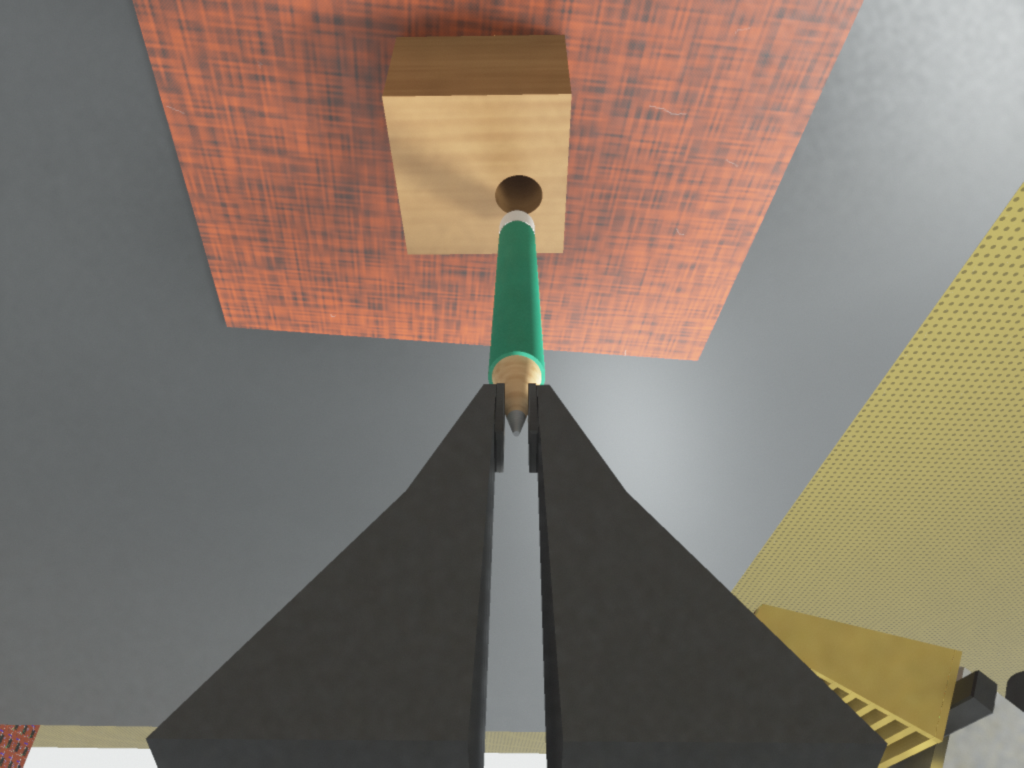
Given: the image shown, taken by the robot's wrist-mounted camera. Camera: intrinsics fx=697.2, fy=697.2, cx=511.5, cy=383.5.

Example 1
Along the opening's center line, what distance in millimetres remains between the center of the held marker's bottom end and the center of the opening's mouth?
10.7 mm

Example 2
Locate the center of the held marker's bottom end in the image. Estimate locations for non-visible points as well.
[517, 227]

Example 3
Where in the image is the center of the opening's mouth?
[518, 195]

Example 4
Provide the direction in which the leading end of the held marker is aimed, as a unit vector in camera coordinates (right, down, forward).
[0.01, -0.49, 0.87]

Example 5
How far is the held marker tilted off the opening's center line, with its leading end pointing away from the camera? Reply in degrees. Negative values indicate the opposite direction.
21

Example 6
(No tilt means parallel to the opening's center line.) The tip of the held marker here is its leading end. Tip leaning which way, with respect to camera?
Away from the camera.

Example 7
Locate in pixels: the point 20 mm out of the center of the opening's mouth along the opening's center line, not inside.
[519, 228]

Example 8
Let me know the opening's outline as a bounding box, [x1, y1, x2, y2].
[495, 175, 542, 215]

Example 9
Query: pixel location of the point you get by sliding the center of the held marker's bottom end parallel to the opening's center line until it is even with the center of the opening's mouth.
[516, 209]

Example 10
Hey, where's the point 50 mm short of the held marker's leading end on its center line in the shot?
[516, 273]

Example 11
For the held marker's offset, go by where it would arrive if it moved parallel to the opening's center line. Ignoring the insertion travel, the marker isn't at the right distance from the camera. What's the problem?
It's too far from the camera.

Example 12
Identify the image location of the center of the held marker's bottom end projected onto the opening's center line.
[519, 212]
